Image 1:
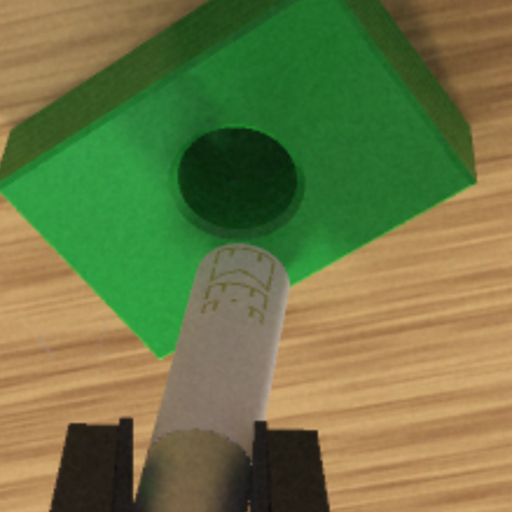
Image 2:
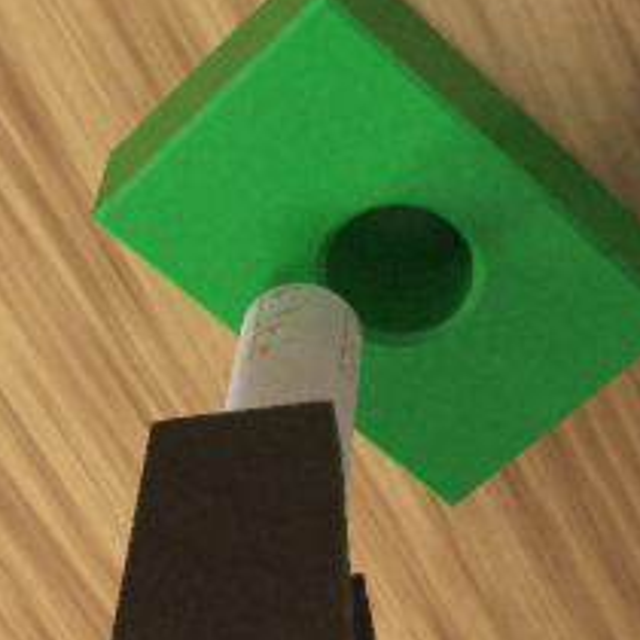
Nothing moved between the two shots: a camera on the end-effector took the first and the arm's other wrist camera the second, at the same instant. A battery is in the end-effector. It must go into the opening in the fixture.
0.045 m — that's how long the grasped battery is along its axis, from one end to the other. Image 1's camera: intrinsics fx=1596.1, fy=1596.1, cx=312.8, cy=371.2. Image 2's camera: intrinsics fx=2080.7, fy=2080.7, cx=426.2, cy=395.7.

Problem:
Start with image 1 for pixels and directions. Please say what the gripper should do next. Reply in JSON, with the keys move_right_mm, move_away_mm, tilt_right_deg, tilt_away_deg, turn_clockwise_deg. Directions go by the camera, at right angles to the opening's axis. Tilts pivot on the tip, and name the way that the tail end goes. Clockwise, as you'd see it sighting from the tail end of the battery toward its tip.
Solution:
{"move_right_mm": -1.6, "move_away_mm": -8.5, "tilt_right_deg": 5, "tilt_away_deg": 0, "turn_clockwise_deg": 0}
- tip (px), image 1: (243, 280)
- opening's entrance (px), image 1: (237, 183)
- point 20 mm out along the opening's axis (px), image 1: (227, 290)
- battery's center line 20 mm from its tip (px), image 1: (217, 393)
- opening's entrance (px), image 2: (399, 275)
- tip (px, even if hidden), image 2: (302, 335)
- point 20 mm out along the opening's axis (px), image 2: (392, 401)
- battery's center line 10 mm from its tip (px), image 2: (293, 390)
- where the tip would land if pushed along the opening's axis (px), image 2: (306, 297)
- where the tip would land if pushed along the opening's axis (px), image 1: (245, 247)
